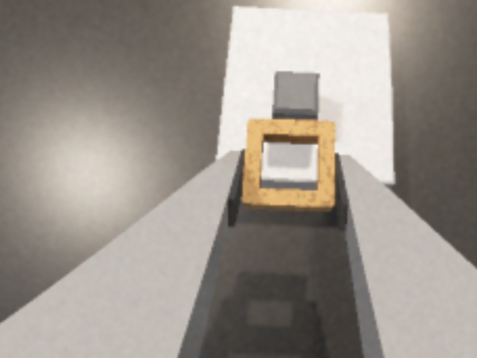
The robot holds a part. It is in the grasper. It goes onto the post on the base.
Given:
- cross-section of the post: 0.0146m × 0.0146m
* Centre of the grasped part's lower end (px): [289, 169]
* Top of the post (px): [296, 91]
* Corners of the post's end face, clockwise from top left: [278, 73], [315, 74], [314, 109], [276, 107]
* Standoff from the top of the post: 14.1 mm
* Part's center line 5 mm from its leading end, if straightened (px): [289, 165]
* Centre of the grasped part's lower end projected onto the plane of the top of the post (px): [289, 180]
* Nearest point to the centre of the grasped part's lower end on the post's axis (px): [297, 73]
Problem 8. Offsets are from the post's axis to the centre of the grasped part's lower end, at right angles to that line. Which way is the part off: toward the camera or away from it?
Toward the camera, 29.2 mm.
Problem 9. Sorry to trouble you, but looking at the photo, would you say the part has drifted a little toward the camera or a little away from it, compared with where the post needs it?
toward
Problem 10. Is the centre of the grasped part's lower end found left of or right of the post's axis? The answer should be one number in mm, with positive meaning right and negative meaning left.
-0.8
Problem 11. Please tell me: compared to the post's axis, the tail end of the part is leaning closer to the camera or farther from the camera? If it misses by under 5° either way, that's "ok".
ok
